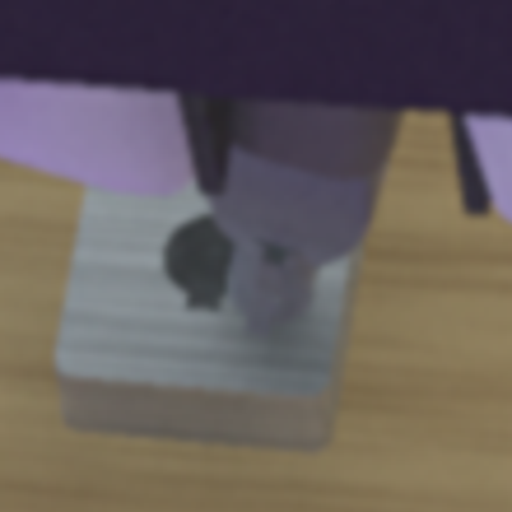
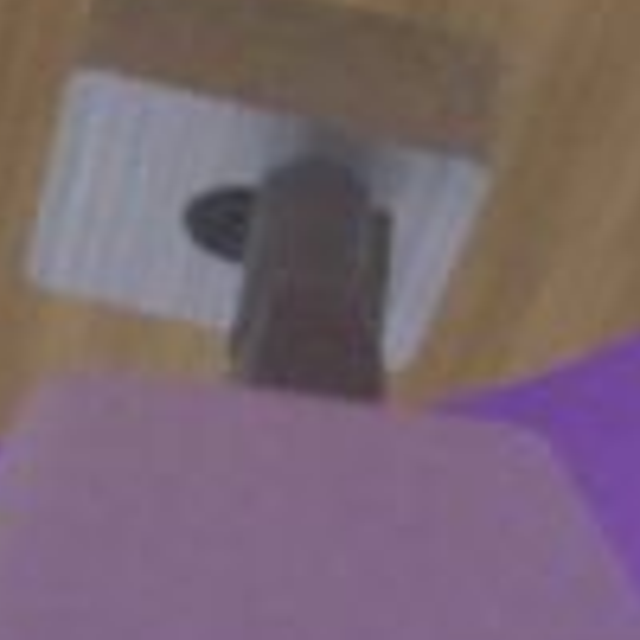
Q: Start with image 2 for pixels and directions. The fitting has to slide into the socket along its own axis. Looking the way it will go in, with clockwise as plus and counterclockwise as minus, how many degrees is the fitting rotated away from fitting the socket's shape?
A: +7°

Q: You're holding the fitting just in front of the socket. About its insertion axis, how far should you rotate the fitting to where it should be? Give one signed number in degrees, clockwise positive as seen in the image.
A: -7°

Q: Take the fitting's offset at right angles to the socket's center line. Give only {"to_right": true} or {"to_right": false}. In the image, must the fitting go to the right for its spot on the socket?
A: {"to_right": false}

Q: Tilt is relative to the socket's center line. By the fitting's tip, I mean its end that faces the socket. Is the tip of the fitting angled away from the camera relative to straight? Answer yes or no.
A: yes

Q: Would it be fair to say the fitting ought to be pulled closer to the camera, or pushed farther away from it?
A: pushed

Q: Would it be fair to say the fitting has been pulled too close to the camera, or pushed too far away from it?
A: pulled
